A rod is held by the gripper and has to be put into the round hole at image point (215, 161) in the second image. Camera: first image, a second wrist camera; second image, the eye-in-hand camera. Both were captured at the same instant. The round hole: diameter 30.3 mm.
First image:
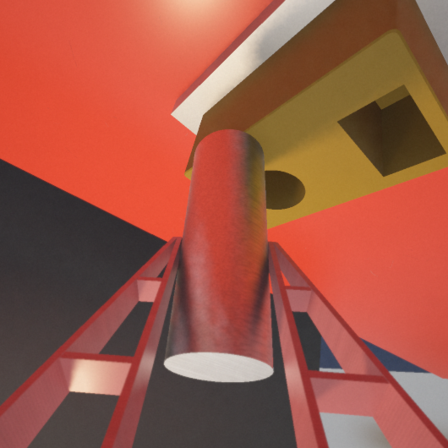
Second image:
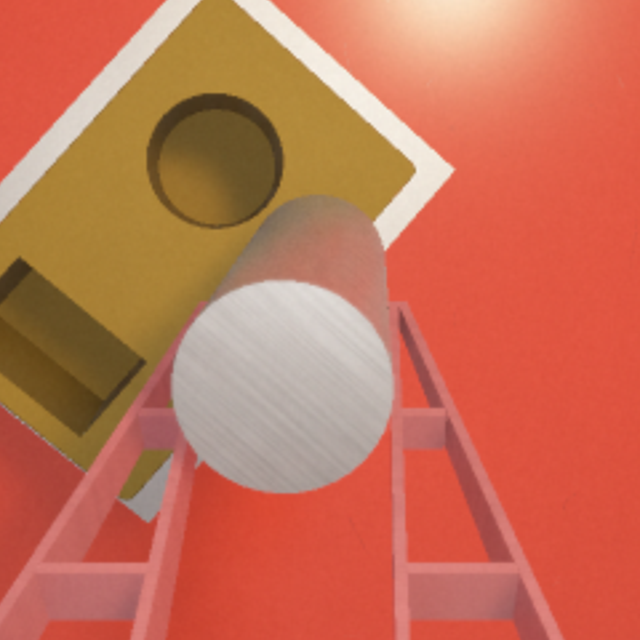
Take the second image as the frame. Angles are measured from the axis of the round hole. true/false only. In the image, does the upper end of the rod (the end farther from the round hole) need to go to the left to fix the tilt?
false
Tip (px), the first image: [228, 160]
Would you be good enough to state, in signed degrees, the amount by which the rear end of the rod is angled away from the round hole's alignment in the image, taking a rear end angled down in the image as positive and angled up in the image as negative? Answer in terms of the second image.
+8°
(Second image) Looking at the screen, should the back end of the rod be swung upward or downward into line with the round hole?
upward
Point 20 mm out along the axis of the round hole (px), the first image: [267, 225]
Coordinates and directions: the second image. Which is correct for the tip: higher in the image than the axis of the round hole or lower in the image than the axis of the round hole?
Lower
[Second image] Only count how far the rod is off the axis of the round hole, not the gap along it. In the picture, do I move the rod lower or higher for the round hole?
Move it higher in the picture.
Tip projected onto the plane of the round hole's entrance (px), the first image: [230, 151]
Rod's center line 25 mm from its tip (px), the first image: [226, 202]
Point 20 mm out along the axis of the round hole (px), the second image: [214, 157]
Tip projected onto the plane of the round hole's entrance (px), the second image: [316, 260]
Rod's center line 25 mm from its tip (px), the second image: [311, 286]
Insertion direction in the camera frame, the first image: [0.22, -0.88, 0.43]
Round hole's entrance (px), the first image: [273, 191]
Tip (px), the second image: [318, 261]
